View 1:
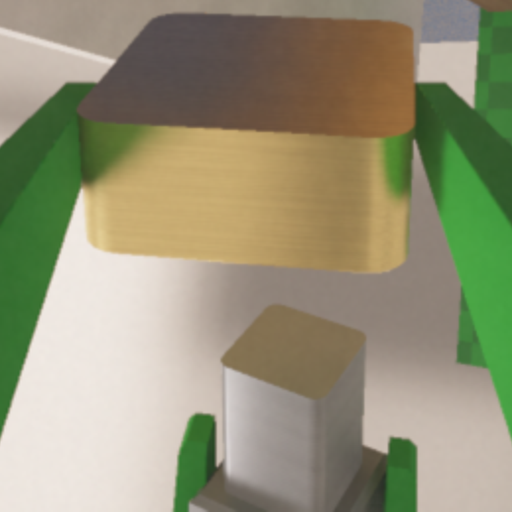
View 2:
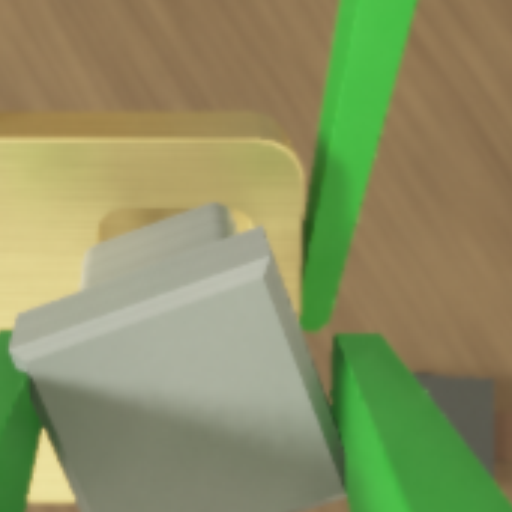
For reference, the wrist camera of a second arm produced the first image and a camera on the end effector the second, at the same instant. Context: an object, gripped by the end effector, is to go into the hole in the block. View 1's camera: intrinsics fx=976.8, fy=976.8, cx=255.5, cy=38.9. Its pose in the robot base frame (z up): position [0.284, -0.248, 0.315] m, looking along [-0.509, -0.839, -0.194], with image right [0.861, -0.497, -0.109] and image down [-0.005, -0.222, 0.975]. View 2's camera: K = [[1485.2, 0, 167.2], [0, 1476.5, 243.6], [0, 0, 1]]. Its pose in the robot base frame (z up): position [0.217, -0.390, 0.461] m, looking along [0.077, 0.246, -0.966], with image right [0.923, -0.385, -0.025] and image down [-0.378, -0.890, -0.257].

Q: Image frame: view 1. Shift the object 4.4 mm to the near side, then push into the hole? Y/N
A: No. That move goes the wrong way. Tilt the object's tail end 2.1 degrees to the near side, pivoting on its tip. Turn it 21.1 degrees clockwise, as seen from its tail end. Shift the object 4.4 mm to the far side. Then push it straight in.
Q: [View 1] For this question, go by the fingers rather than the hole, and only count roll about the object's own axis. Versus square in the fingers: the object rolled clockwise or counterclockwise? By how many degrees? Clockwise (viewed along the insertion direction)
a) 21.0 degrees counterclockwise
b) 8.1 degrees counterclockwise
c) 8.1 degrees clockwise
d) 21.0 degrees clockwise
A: a
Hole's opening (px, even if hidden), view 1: (299, 202)
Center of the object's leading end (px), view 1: (294, 348)
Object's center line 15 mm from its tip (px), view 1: (294, 443)
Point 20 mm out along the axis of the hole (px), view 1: (298, 341)
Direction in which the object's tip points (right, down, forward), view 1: [-0.01, -0.94, -0.35]
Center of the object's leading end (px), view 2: (179, 294)
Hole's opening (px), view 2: (175, 282)
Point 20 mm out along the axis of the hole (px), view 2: (179, 346)
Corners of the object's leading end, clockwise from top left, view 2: (77, 251), (225, 197), (278, 335), (134, 386)
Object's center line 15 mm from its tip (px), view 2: (182, 354)
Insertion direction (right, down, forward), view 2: [-0.01, -0.27, 0.96]
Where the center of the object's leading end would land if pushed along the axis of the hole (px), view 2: (175, 242)
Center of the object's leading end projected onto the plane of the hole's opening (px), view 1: (295, 219)
